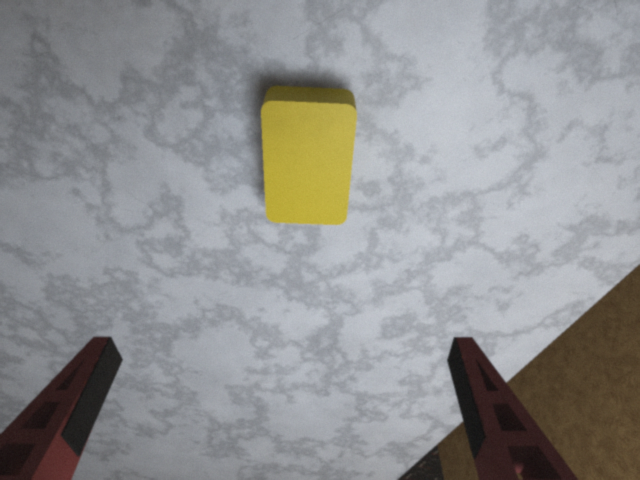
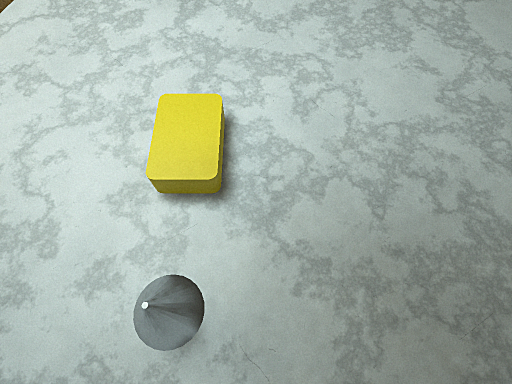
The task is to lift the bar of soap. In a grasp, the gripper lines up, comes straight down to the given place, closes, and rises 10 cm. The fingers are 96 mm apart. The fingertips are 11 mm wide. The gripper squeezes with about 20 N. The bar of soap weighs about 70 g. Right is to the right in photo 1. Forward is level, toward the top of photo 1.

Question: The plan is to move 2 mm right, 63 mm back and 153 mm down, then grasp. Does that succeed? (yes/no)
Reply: no
